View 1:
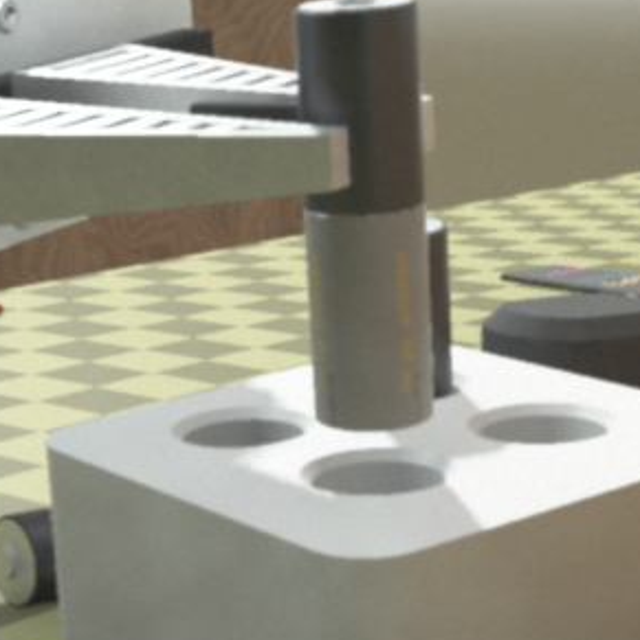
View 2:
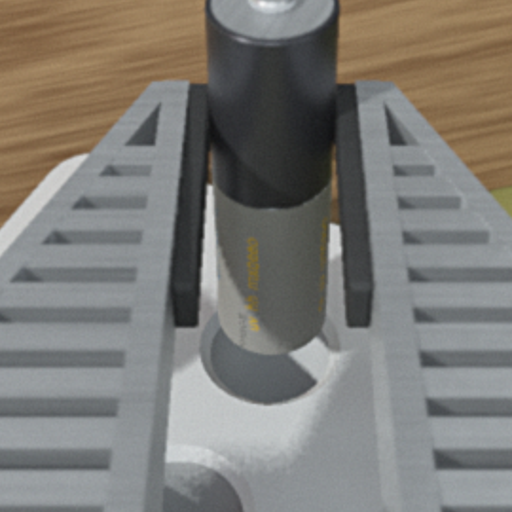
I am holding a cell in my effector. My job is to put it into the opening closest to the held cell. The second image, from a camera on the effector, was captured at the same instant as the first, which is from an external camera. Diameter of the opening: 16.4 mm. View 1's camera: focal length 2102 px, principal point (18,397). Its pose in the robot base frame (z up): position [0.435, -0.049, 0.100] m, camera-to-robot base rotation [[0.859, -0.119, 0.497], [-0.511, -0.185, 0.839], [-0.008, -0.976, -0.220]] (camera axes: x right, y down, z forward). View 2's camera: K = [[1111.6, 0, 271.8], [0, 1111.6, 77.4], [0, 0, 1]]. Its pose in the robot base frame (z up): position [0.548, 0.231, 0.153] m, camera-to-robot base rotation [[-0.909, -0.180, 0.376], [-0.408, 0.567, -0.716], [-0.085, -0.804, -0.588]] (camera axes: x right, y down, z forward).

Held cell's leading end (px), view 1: (373,417)
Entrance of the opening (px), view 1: (377,470)
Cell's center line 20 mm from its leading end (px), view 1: (366,256)
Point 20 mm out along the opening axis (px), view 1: (370,312)
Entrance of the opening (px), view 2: (269,345)
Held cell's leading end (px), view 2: (272,312)
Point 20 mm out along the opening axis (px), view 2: (269,244)
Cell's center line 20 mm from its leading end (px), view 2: (272,205)
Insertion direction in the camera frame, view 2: [0.00, 0.78, 0.62]
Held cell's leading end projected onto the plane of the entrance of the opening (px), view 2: (272,345)
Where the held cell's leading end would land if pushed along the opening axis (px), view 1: (376,471)
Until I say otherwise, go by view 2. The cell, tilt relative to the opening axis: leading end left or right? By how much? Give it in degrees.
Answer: 0 degrees
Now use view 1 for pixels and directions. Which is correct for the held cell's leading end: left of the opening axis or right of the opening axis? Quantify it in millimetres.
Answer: 0.2 mm left
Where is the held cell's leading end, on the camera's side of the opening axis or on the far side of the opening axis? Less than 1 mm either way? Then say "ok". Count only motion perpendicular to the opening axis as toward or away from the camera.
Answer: ok
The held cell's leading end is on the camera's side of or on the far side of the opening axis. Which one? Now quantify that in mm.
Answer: 0.3 mm to the camera's side
